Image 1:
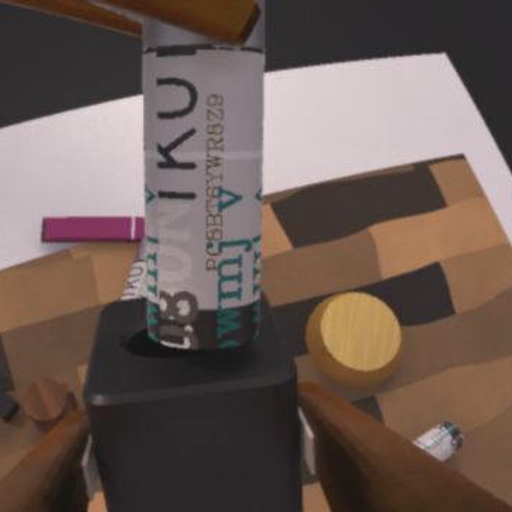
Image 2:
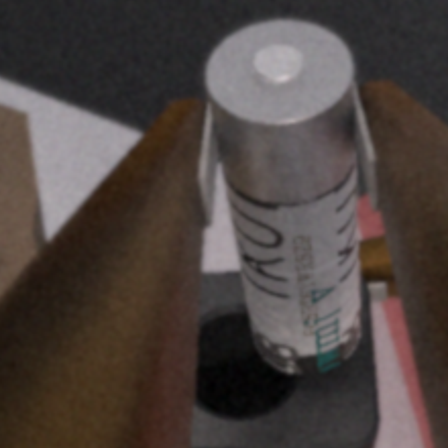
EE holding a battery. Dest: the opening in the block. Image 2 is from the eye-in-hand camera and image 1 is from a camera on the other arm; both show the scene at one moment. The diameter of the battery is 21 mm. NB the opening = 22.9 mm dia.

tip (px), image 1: (203, 333)
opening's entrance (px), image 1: (179, 333)
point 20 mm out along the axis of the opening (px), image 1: (168, 240)
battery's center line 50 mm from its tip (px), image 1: (203, 63)
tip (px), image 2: (306, 327)
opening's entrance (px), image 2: (239, 361)
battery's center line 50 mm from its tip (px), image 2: (288, 160)
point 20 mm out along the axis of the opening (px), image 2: (234, 316)
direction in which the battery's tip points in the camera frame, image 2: [0.05, 0.65, 0.76]
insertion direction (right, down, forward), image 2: [-0.03, 0.56, 0.83]
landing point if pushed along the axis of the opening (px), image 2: (306, 337)
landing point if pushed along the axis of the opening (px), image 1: (206, 355)
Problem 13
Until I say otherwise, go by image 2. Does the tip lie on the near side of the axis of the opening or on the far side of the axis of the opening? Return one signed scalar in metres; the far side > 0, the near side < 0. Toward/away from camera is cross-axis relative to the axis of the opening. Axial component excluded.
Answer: 0.005
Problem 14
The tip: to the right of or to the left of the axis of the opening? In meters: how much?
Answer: right, 0.013 m
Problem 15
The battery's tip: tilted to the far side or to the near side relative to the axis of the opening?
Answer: near side
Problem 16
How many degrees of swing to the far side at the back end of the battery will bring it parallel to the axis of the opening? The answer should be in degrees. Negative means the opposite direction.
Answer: -6.2
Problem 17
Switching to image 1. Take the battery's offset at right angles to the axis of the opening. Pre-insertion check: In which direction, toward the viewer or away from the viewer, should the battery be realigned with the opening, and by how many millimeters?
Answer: Away from the viewer, 13 mm
